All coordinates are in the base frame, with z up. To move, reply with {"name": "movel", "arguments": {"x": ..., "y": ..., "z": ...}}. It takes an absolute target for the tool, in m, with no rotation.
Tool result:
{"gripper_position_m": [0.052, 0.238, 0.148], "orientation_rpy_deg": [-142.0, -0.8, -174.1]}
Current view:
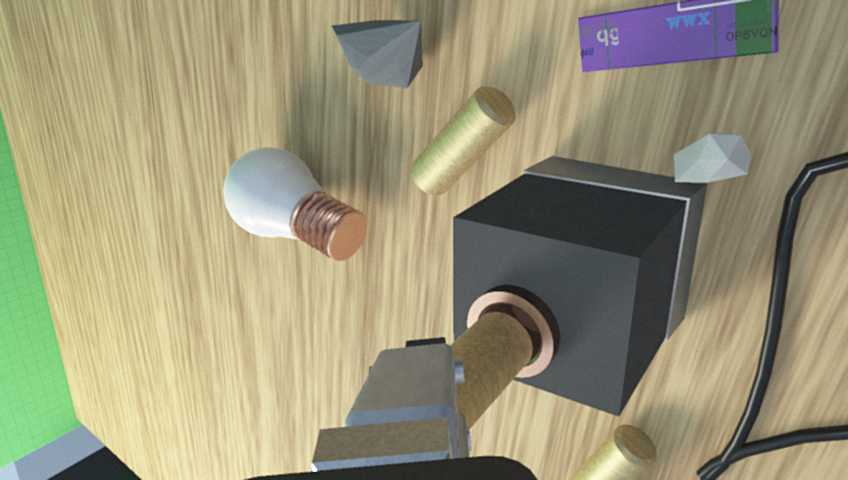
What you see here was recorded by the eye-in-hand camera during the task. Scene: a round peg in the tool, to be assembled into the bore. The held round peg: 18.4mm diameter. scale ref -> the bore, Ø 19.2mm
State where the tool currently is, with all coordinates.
[0.052, 0.238, 0.148]
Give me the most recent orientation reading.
[-142.0, -0.8, -174.1]
